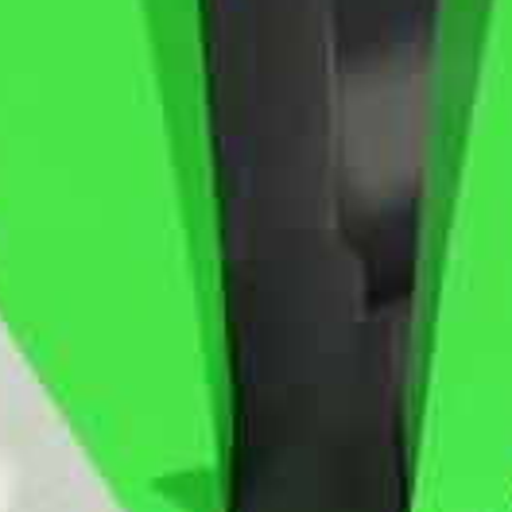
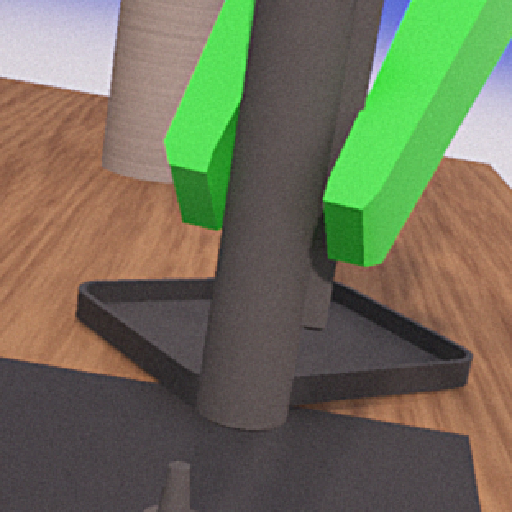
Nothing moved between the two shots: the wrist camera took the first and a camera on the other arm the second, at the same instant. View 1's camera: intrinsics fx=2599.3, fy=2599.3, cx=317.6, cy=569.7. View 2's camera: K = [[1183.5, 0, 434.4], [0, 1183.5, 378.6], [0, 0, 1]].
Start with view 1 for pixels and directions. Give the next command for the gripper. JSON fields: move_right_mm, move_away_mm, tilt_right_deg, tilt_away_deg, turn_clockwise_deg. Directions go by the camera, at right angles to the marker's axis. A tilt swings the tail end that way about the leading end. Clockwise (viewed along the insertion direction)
{"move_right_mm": -1.1, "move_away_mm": 12.1, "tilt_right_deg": -1, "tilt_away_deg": 0, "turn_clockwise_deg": 0}
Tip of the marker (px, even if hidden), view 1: (283, 402)
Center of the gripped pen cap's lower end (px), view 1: (299, 280)
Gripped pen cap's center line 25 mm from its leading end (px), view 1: (302, 471)
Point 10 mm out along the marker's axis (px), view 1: (281, 475)
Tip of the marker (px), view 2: (179, 465)
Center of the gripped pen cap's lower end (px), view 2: (240, 413)
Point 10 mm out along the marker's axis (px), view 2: (192, 369)
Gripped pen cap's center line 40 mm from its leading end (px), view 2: (303, 27)
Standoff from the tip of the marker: 2 mm
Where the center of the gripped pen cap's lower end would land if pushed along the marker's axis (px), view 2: (238, 429)
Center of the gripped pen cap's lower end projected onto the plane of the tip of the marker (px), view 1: (299, 267)
